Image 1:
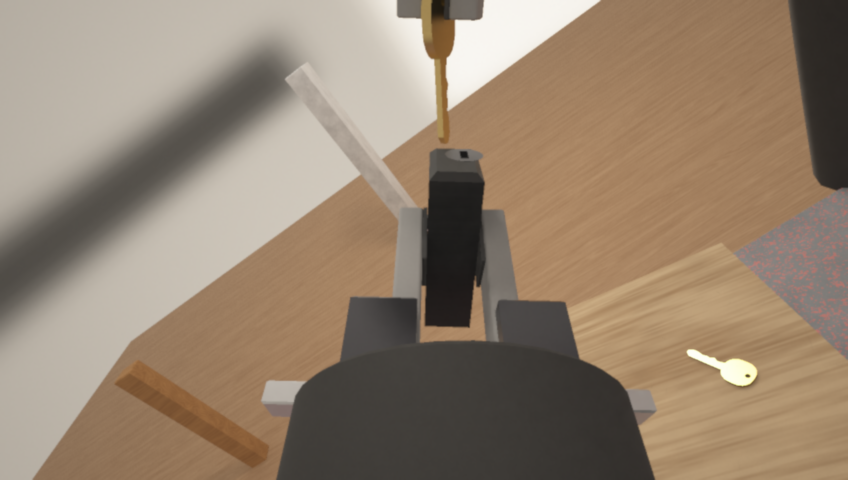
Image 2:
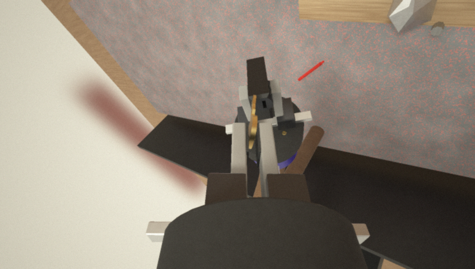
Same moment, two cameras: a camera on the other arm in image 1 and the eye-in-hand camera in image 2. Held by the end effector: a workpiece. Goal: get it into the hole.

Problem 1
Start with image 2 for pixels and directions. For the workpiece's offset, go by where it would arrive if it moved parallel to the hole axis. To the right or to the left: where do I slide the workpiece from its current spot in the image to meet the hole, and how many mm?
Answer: To the right, 7.4 mm
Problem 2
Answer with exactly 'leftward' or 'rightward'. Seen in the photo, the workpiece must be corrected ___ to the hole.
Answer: rightward
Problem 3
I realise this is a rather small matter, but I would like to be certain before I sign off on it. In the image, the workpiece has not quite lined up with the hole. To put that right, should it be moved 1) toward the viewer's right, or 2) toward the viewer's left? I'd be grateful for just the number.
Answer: 1
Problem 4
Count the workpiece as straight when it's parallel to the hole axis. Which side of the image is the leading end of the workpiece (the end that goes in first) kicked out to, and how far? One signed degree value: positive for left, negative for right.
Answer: -5°
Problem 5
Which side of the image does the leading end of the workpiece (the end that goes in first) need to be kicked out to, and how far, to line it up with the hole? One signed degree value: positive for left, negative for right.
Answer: 5°
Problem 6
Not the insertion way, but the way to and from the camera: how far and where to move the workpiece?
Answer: 10.2 mm farther from the camera
